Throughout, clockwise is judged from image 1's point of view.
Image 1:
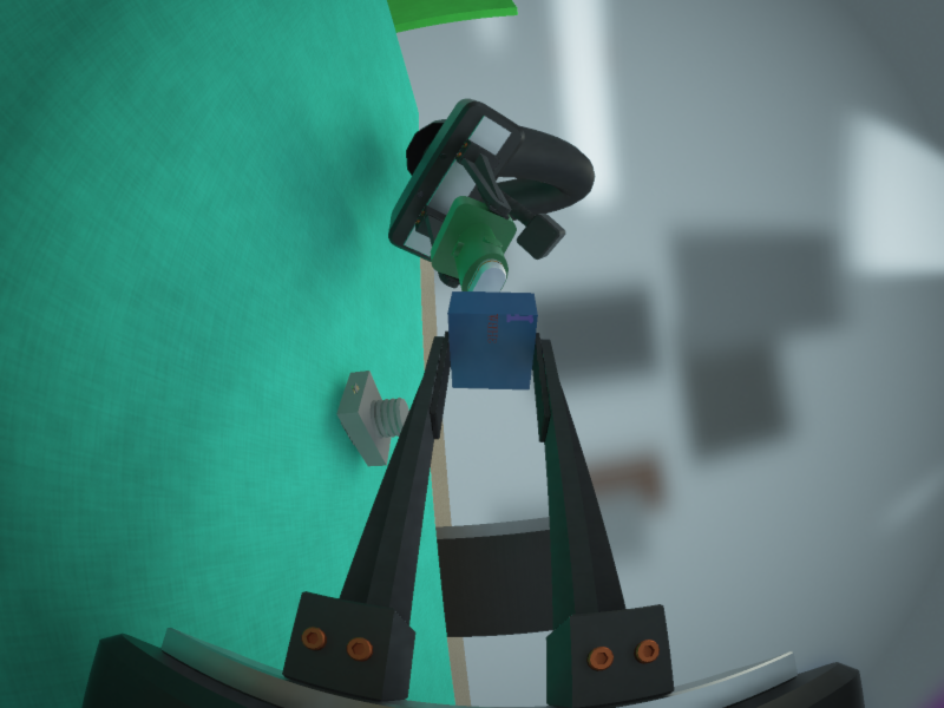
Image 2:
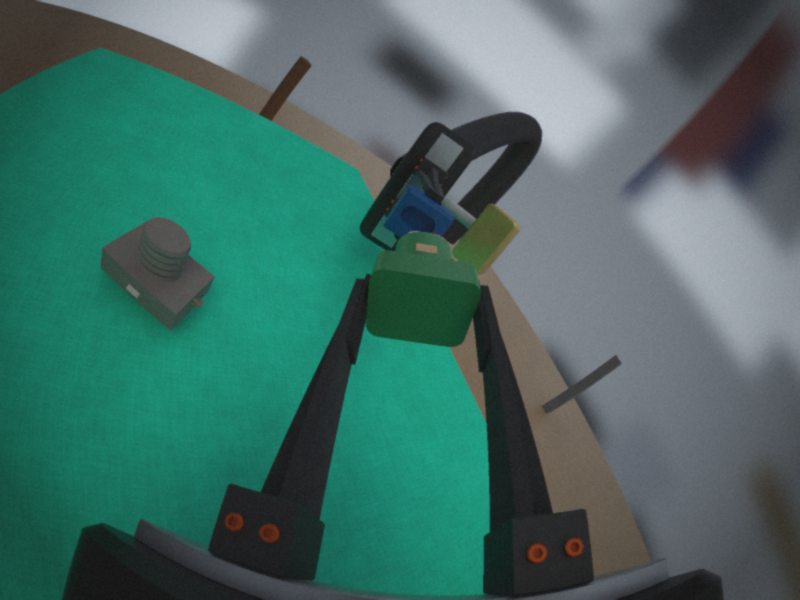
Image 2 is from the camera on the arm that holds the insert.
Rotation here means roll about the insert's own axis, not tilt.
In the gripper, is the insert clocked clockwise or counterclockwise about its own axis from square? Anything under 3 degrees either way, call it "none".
counterclockwise
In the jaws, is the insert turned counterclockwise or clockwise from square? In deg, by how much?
6.9 degrees counterclockwise
